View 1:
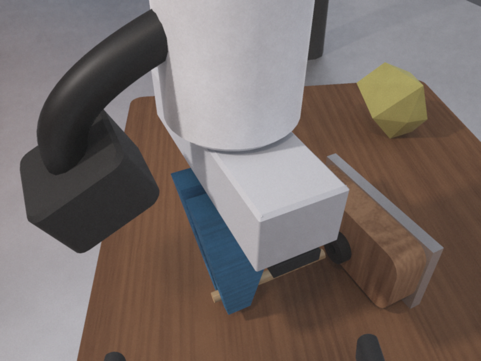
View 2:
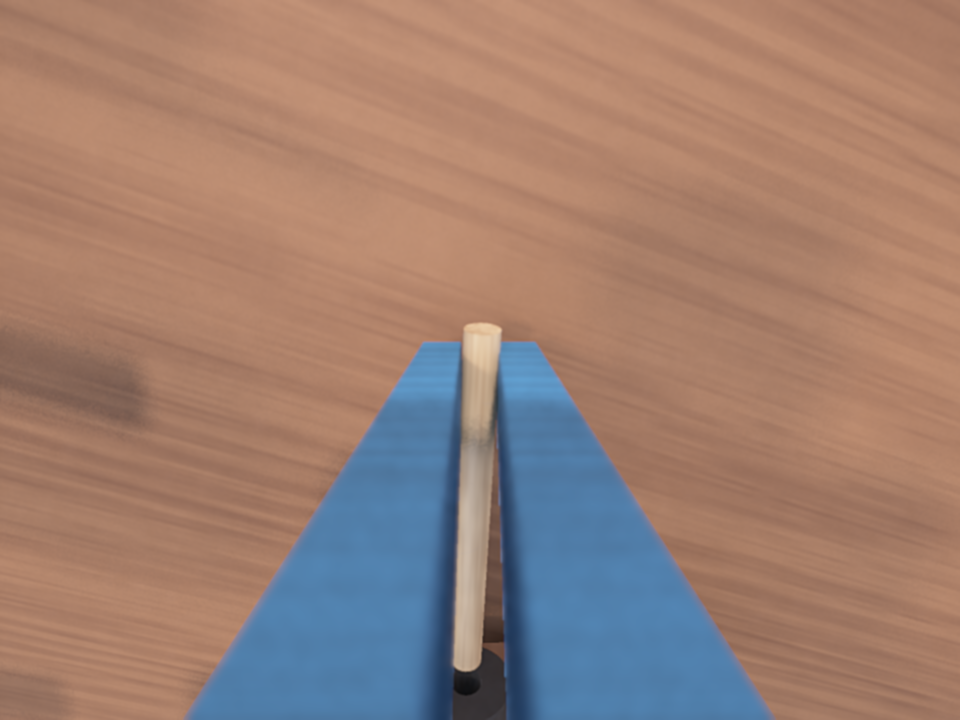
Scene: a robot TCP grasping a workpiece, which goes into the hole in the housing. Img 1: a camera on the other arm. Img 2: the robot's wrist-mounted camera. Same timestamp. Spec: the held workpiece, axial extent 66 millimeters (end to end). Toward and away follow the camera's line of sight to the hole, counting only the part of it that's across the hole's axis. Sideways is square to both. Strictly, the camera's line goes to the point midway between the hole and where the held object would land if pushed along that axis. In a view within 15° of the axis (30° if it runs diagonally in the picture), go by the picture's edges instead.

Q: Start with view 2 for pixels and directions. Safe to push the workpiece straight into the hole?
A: No. Swing the workpiece's back end 2.7 degrees left and 2.5 degrees toward the camera, pivoting on its tip. Then push it straight in.

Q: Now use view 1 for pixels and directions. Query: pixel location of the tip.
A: [322, 253]

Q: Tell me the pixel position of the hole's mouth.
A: [332, 249]

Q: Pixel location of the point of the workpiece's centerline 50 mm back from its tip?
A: [240, 286]

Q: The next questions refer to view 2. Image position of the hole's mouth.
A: [466, 681]

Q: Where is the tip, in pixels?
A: [466, 658]

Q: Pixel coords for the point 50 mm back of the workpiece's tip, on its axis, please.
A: [477, 422]

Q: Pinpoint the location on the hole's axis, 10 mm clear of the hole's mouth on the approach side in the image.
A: [465, 644]

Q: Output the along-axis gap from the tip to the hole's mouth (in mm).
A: 6 mm

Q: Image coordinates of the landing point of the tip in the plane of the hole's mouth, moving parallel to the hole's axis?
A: [466, 681]

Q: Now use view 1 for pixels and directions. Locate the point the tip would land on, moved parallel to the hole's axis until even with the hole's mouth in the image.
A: [332, 249]
